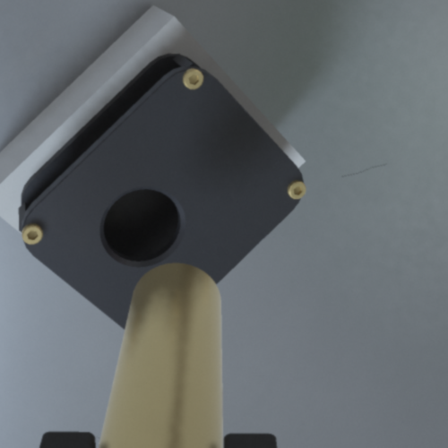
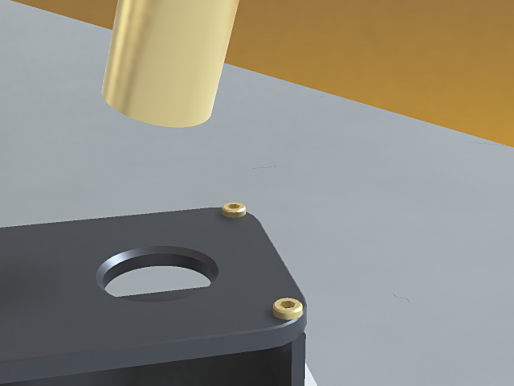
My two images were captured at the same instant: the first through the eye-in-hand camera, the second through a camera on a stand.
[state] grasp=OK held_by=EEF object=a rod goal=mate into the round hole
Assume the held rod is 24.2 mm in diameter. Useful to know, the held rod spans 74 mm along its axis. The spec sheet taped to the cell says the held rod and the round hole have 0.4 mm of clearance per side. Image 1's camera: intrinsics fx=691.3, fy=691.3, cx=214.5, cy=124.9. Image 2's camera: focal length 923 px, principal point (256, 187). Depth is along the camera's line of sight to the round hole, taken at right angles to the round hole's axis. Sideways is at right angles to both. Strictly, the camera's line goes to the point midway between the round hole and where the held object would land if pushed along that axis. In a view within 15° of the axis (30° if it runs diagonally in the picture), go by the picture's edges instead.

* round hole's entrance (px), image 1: (143, 227)
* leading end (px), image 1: (176, 303)
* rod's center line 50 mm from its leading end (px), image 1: (162, 433)
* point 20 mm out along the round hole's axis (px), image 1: (155, 254)
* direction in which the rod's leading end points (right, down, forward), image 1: [0.00, -0.28, 0.96]
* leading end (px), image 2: (157, 100)
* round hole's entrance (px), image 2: (157, 272)
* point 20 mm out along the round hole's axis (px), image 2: (153, 190)
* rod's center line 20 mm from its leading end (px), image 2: (175, 14)
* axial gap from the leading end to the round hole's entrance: 39 mm
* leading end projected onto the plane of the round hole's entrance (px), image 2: (164, 260)
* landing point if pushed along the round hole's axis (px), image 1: (149, 243)
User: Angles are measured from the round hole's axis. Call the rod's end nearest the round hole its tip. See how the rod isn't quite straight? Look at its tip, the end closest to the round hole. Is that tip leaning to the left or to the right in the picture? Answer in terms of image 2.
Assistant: Left
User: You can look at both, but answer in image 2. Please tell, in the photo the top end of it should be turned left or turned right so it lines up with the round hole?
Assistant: left
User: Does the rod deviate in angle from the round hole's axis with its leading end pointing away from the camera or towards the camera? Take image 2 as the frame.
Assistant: away
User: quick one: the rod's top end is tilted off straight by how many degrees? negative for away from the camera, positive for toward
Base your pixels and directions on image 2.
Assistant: +9°
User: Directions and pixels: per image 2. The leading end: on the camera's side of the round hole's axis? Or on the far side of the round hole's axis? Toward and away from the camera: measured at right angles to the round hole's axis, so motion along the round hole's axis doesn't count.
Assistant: far side
